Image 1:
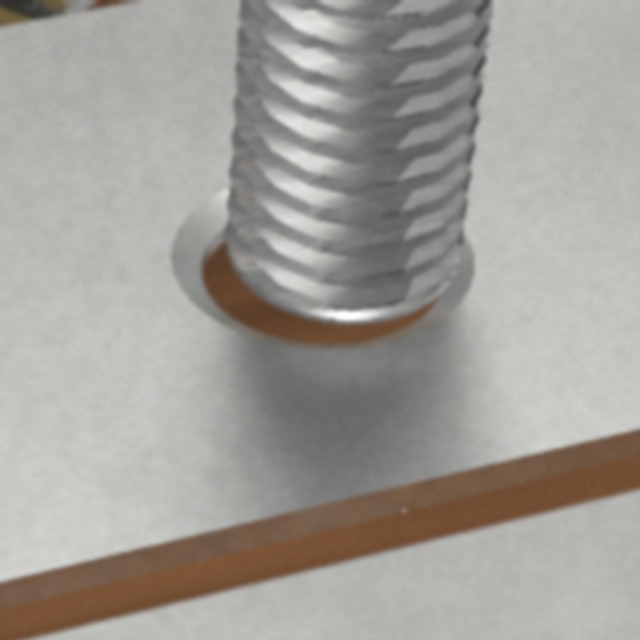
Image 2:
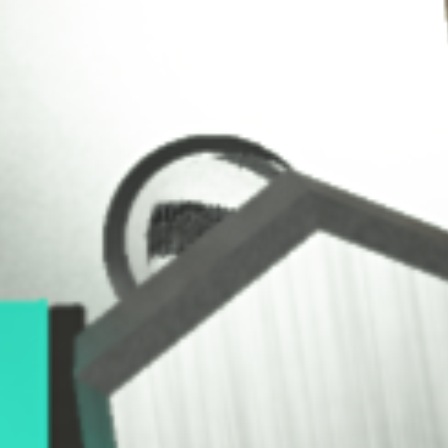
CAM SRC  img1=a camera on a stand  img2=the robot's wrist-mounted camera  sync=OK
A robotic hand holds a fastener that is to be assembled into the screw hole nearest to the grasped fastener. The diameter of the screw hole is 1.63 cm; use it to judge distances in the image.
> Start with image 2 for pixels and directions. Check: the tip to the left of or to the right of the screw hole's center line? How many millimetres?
Right, 2 mm

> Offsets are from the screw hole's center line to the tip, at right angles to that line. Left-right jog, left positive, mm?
2 mm

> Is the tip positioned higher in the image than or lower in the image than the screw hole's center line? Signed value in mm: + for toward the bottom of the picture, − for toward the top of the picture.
-1

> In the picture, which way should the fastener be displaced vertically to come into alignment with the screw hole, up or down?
Down

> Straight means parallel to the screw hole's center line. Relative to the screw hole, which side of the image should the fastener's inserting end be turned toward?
Right

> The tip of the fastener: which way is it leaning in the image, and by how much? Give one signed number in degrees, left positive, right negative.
6°

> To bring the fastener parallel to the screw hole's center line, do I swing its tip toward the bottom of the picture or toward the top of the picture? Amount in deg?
0 degrees

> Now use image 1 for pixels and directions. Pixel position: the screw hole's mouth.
(322, 258)

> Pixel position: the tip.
(342, 249)

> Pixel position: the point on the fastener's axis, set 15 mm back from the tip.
(360, 67)

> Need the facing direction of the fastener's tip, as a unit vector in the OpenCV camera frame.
[-0.04, 0.65, 0.76]

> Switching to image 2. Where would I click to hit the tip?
(232, 237)

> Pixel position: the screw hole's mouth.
(213, 243)

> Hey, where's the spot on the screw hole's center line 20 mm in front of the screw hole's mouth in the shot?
(199, 273)

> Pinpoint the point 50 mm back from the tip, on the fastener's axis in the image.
(275, 326)

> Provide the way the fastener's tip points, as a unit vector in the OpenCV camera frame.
[-0.02, 0.05, 1.00]

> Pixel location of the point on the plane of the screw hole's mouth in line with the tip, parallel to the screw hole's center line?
(233, 235)

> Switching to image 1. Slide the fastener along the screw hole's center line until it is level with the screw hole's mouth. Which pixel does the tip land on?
(341, 272)

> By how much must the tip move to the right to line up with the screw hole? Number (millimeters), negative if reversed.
-1

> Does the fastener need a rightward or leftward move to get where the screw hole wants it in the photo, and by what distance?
Leftward, 1 mm
